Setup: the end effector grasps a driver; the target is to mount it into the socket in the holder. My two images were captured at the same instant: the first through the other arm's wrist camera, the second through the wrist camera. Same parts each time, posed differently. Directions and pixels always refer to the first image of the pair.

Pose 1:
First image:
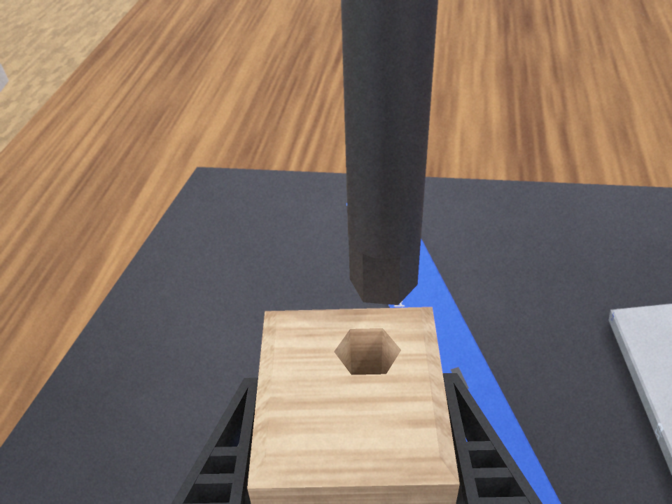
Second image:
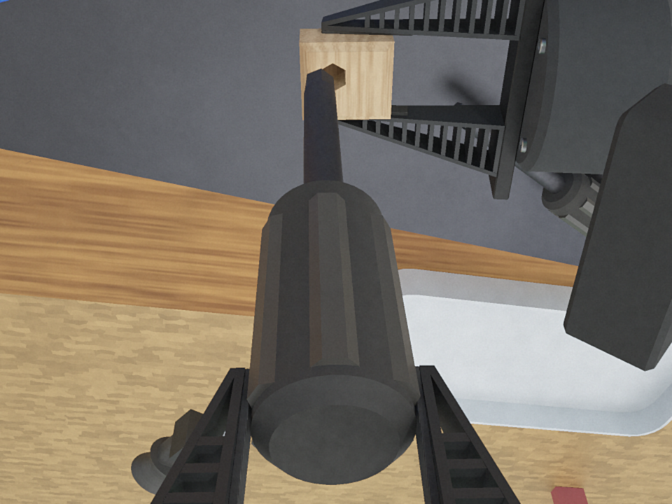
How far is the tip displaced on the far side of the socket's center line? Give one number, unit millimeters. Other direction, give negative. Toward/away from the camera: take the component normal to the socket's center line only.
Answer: 4.7

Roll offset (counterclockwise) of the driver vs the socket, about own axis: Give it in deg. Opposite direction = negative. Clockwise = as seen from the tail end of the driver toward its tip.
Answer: -9
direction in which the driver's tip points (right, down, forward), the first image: [0.04, 0.73, 0.69]
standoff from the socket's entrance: 9.4 mm

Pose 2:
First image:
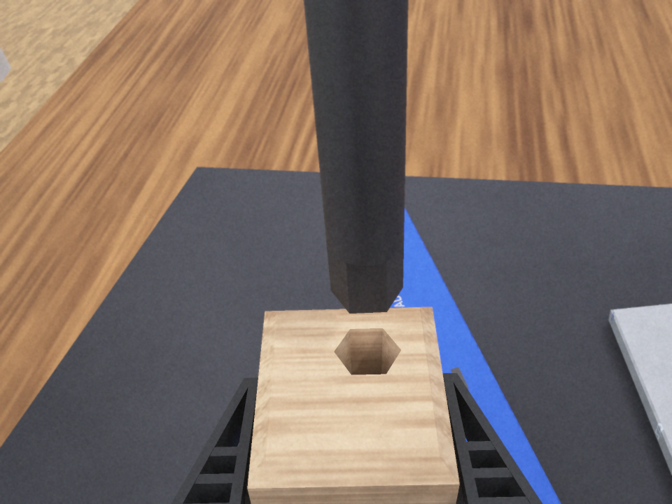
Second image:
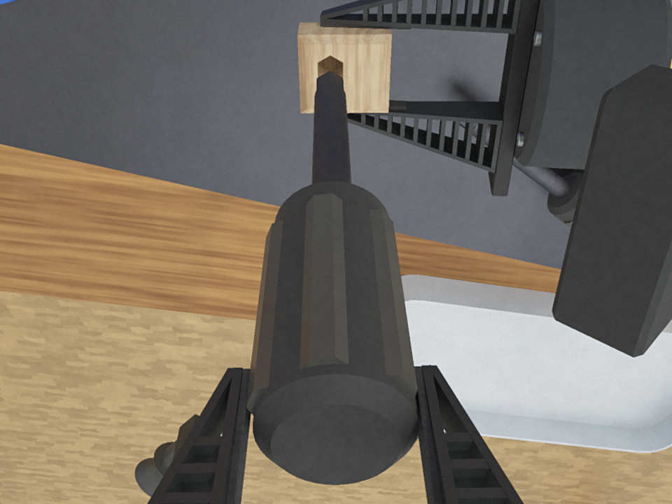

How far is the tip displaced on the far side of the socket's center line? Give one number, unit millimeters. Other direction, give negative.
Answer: -0.1

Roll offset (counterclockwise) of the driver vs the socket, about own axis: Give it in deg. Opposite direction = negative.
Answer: 0
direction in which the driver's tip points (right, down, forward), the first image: [0.06, 0.72, 0.69]
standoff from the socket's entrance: 12.8 mm

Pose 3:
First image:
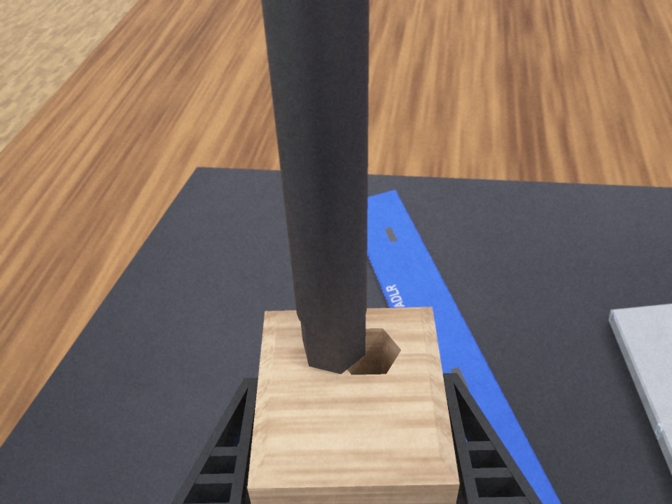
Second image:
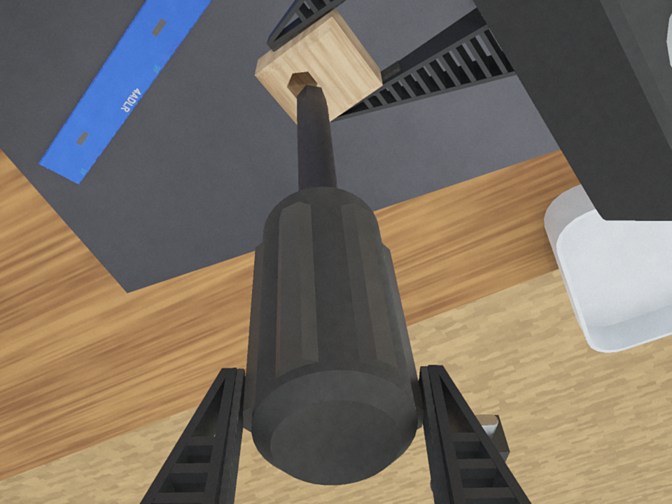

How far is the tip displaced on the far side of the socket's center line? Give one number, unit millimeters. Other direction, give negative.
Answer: 0.1

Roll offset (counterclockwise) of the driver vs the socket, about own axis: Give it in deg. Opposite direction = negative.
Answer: -18
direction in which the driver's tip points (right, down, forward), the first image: [0.03, 0.70, 0.72]
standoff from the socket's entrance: 0.4 mm

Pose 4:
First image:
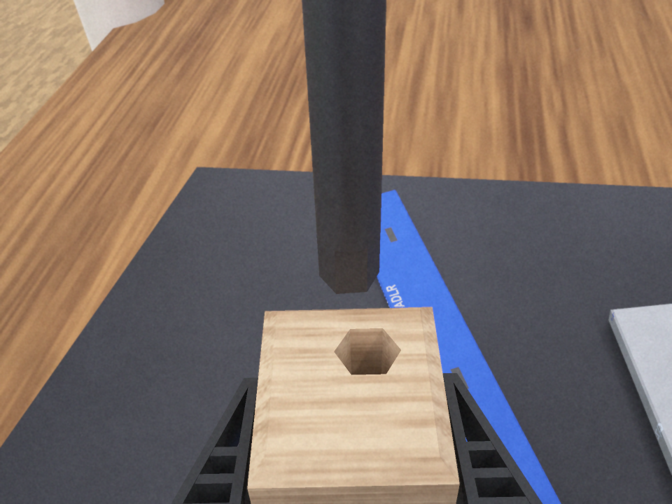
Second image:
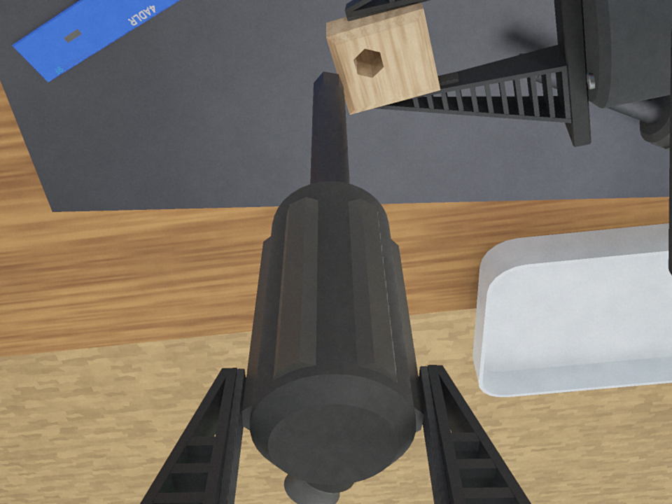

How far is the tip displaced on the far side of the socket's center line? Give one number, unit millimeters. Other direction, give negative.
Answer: 13.9

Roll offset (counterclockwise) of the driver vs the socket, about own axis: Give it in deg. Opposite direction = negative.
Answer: 3
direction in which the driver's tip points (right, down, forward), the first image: [0.03, 0.73, 0.68]
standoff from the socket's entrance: 1.9 mm
